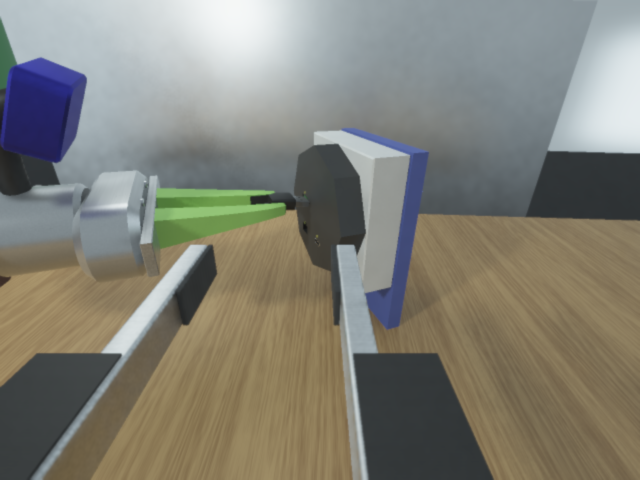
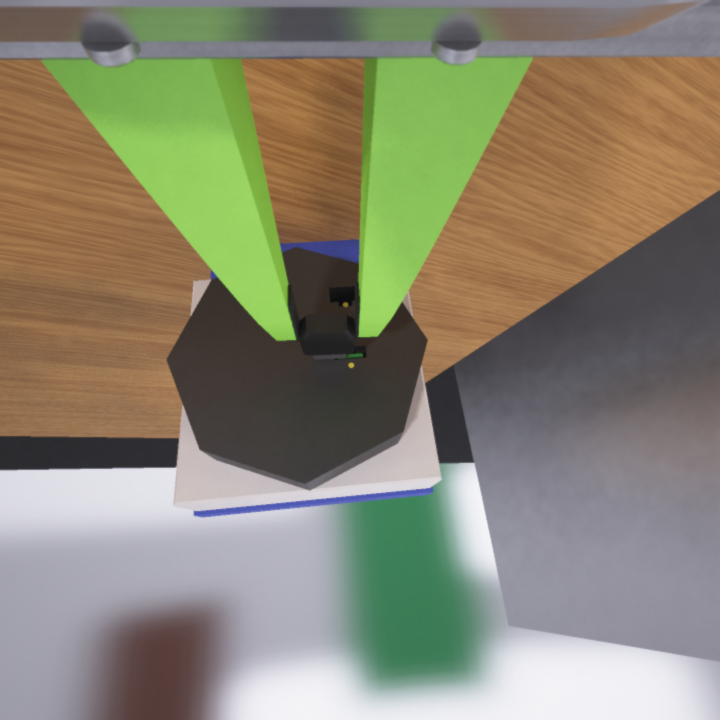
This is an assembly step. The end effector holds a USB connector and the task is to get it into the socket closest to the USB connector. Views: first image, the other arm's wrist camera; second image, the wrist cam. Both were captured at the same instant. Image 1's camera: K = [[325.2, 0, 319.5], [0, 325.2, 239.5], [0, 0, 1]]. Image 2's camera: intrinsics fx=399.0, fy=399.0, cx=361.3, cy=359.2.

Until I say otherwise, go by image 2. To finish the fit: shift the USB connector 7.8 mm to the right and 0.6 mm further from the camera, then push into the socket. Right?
Not yet. Swing the USB connector's rear end 8° further from the camera, pivoting on its tip. Then make that move, and guide it straight in.
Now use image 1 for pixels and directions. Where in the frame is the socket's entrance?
(305, 198)
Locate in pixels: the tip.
(306, 201)
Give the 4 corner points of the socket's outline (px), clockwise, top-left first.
(302, 193), (307, 198), (307, 204), (302, 199)
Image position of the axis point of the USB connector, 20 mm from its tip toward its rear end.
(282, 201)
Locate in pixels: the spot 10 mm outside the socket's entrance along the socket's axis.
(293, 200)
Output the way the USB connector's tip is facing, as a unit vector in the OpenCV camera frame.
[0.92, -0.03, 0.40]
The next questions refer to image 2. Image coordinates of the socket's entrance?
(350, 352)
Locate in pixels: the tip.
(329, 353)
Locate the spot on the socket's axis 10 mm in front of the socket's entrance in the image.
(350, 340)
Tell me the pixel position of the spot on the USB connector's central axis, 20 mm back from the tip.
(327, 334)
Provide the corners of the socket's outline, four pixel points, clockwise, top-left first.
(333, 347), (365, 345), (367, 357), (334, 360)
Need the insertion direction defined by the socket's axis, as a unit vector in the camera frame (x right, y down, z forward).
[-0.03, 0.42, 0.91]
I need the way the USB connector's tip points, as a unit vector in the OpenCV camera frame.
[-0.05, 0.29, 0.96]
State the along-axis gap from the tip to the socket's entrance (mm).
1.5 mm
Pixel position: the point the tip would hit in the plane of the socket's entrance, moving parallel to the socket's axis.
(329, 355)
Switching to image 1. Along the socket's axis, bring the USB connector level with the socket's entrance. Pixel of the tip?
(308, 201)
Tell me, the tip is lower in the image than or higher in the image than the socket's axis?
Lower
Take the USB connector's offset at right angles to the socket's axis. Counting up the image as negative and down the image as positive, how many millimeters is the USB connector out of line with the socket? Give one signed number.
+2.5 mm
